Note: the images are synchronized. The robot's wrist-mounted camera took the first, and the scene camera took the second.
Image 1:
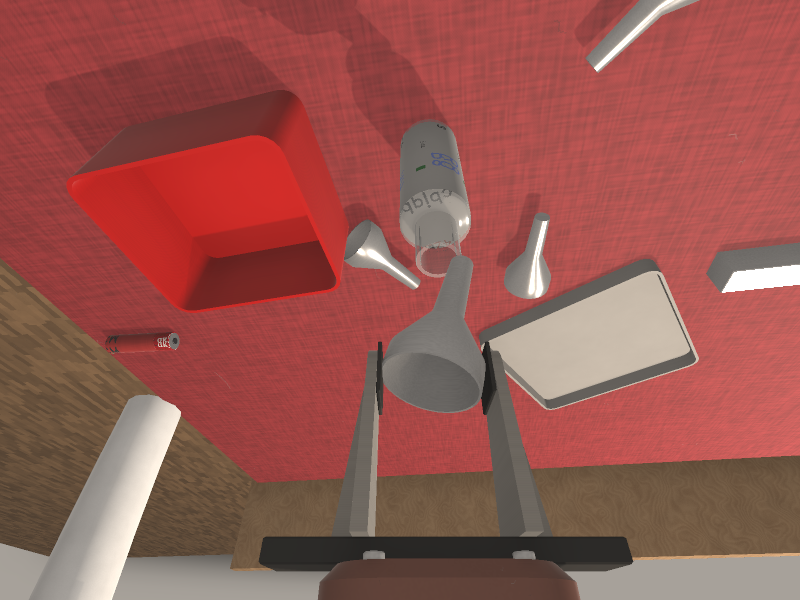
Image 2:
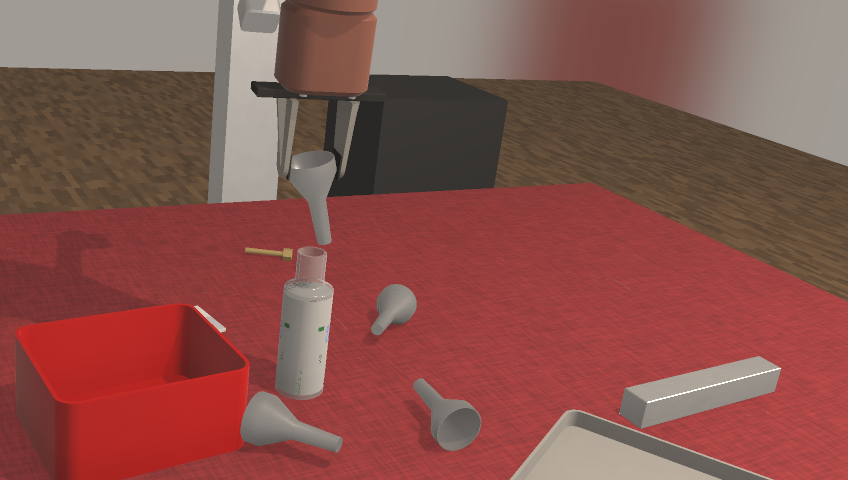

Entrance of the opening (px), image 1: (438, 260)
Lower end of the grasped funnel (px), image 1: (461, 264)
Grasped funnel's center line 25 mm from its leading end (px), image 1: (451, 303)
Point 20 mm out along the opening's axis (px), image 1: (441, 291)
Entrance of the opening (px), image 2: (312, 251)
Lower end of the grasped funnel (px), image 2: (324, 241)
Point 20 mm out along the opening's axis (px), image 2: (315, 226)
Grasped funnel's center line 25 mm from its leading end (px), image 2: (318, 210)
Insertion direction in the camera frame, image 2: [-0.13, 0.93, 0.34]
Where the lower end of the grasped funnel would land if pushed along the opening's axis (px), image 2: (323, 249)
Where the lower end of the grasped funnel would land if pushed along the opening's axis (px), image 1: (460, 255)

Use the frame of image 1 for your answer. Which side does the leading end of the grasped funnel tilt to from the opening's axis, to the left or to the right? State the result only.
Right

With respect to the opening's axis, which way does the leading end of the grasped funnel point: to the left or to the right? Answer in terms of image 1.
Right

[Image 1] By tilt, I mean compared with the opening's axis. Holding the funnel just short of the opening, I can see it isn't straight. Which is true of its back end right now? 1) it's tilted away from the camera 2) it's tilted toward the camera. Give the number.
2

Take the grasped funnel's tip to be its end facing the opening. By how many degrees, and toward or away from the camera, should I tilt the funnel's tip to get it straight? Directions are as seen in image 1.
3 degrees, toward the camera.

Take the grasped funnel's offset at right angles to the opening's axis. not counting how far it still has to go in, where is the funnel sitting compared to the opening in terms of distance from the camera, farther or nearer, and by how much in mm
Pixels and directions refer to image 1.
nearer, 1.4 mm

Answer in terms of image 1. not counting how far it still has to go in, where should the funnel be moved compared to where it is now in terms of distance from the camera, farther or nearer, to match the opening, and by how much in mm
farther, 1.4 mm

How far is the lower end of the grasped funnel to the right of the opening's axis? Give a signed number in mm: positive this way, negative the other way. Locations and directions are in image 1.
+10.1

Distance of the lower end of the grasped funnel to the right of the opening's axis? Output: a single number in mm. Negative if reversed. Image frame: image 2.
+8.0

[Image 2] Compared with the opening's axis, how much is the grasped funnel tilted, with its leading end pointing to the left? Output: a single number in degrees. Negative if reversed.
-15

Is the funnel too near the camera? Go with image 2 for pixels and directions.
No

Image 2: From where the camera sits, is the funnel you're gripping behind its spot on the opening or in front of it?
Behind
